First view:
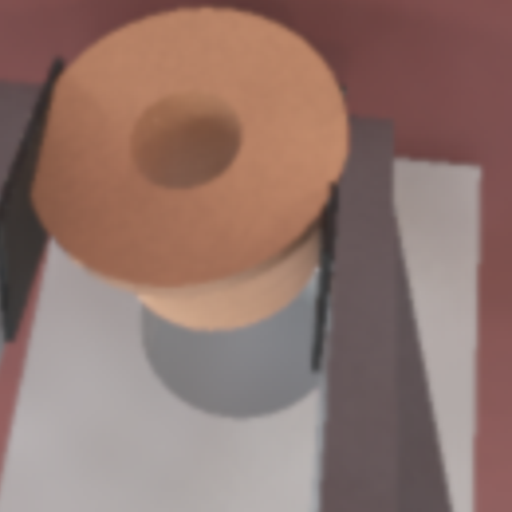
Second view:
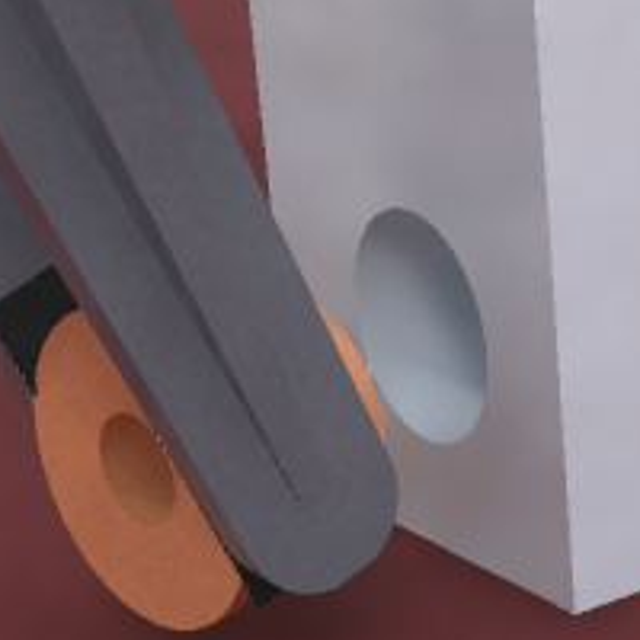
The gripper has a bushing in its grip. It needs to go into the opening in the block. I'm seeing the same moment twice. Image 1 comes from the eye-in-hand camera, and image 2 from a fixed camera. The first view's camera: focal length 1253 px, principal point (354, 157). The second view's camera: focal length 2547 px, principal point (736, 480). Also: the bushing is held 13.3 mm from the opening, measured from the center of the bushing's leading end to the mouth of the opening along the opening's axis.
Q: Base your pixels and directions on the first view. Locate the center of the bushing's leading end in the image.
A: (223, 231)
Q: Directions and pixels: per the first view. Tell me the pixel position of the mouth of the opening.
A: (243, 319)
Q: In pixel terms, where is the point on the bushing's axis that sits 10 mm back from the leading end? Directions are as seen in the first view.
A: (203, 181)
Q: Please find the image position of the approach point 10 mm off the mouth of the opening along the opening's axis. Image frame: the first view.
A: (243, 280)
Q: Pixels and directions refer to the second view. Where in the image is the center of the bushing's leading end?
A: (304, 407)
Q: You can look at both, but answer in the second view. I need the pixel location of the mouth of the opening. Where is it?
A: (418, 327)
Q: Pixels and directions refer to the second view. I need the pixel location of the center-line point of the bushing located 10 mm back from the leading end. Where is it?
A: (210, 443)
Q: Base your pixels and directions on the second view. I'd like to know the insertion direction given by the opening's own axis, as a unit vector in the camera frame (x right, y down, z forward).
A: [0.77, -0.26, 0.58]
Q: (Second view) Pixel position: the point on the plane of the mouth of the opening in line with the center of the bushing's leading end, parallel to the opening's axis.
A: (436, 370)
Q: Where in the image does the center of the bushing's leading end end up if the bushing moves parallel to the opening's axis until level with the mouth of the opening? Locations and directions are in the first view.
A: (224, 286)
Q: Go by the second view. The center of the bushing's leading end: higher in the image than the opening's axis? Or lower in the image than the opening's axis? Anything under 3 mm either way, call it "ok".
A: lower
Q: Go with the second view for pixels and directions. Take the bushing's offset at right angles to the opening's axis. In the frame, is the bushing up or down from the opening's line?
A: It's down from the line in the frame.
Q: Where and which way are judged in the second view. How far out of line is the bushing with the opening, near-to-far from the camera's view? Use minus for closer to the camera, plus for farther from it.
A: -0.9 mm
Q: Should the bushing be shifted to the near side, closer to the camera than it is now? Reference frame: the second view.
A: No
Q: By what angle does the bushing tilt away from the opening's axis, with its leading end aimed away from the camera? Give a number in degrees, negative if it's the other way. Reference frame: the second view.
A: +9
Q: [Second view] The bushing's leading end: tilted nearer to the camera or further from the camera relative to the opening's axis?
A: further
